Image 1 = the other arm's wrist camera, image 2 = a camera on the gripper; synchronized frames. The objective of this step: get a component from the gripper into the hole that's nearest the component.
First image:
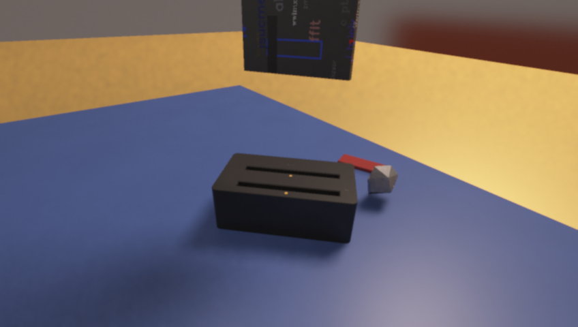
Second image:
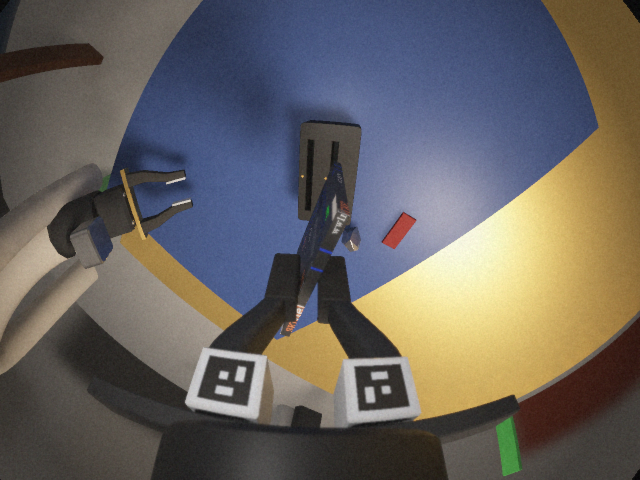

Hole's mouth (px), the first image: x=291, y=171
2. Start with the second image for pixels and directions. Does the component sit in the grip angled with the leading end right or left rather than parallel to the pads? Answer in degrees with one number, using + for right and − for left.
2.8
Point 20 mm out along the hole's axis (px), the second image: x=330, y=186
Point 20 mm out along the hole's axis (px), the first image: x=292, y=146
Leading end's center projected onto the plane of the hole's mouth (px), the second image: x=328, y=178
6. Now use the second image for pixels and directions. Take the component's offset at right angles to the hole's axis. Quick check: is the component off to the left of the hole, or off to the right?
It's off to the left.
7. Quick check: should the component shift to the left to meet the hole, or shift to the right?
It should shift to the right.
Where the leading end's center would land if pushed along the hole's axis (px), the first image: x=290, y=174
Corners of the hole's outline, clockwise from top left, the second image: x=332, y=141, x=338, y=142, x=332, y=213, x=326, y=212
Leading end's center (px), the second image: x=317, y=209
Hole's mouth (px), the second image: x=332, y=179
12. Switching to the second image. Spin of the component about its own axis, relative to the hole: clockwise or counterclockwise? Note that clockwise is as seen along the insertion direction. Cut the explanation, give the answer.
Clockwise
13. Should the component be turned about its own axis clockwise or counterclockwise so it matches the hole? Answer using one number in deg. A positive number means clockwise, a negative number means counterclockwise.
-17.4
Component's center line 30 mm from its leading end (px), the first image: x=296, y=17
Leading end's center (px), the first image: x=294, y=75
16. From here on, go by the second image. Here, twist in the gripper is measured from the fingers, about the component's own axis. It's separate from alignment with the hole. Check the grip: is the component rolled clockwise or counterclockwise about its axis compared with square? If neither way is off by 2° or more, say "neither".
Clockwise
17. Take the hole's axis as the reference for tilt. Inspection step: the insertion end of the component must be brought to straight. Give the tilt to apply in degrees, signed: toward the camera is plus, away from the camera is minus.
1.9°
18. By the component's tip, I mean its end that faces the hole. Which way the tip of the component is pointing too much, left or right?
It points too much to the left.
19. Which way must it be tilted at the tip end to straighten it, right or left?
right
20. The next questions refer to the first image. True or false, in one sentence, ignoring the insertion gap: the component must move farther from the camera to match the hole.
True, it must move farther from the camera.
